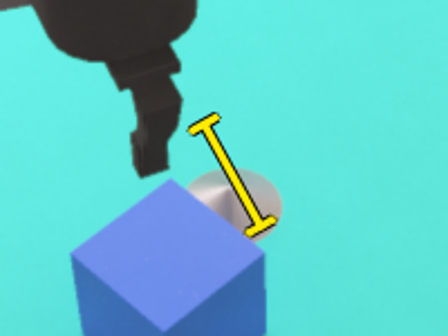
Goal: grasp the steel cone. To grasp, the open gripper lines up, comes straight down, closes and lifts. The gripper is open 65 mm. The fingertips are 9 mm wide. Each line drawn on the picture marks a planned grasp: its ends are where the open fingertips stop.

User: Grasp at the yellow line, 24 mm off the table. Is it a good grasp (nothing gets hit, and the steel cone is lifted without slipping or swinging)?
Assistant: No.
